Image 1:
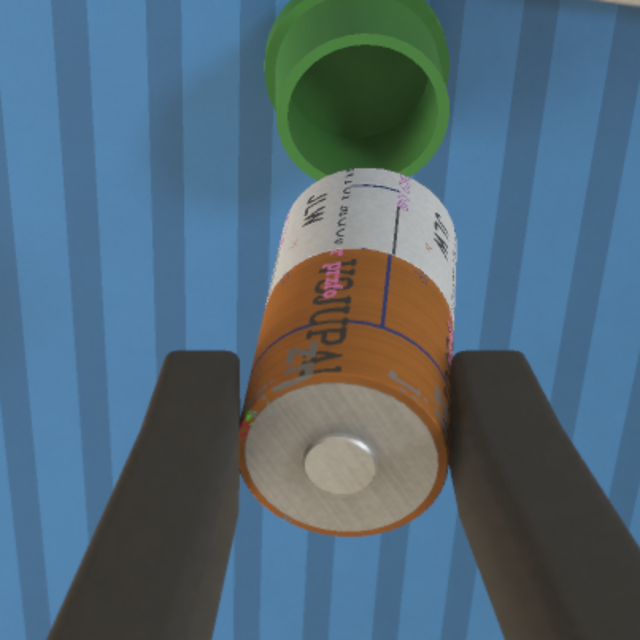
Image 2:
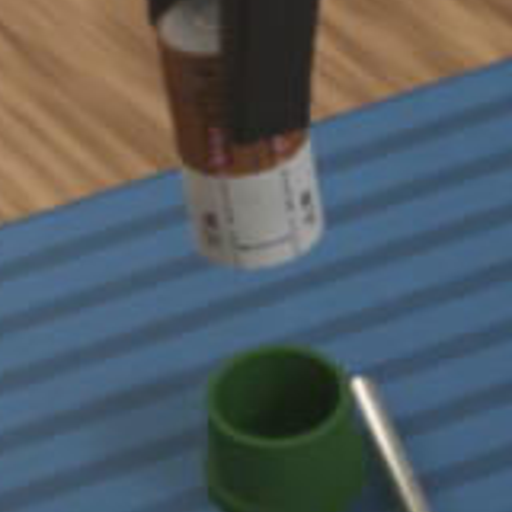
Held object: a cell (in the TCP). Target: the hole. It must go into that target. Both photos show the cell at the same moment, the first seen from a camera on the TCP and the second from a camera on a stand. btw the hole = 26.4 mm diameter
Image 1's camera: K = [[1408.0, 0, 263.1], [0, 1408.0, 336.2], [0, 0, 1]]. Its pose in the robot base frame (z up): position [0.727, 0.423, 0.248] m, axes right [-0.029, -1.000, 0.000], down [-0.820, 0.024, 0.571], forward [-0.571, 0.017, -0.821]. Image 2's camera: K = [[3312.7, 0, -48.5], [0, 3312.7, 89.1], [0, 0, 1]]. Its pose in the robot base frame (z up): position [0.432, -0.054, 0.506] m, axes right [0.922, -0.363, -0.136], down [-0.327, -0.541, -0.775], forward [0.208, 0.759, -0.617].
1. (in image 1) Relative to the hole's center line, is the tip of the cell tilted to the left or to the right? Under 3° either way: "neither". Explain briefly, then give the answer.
Tip at x=369, y=243
50 mm back along its center line: x=340, y=460
If it were straight, that would be at x=394, y=458
The difference has a component of 53.8 px to the left
At about 8.3 px/mm, that's 53.8 / 8.3 = 6.5 mm
Its rear end leans asin(6.5 / 50) = 7° that way, so its tip points to the right
Answer: right
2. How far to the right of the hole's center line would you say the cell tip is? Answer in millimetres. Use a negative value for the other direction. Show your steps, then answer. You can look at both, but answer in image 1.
Tip at x=369, y=243, hole at x=362, y=115
Gap along the axis ≈ 43.7 mm
Pushed straight in, it lands at x=353, y=114
Its miss has a component of 8.9 px to the left
Scale that way ≈ 5.73 px/mm
Offset = 8.9 / 5.73 = 1.6 mm
Answer: -1.6
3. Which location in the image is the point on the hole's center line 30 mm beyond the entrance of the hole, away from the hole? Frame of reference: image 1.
x=373, y=199
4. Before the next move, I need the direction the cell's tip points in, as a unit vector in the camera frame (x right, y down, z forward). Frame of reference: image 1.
[0.13, -0.58, 0.81]
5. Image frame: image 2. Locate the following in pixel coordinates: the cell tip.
x=258, y=232
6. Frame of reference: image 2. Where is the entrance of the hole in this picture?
x=277, y=394
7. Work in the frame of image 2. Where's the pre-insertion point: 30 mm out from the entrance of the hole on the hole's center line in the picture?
x=266, y=287
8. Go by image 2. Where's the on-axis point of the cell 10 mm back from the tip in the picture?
x=251, y=191
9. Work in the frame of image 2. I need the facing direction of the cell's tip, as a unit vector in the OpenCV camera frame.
[0.19, 0.83, 0.52]
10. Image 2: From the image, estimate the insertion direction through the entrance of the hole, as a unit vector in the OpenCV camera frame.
[0.14, 0.77, 0.62]
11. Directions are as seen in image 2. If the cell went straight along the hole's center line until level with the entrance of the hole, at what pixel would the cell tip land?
x=275, y=389
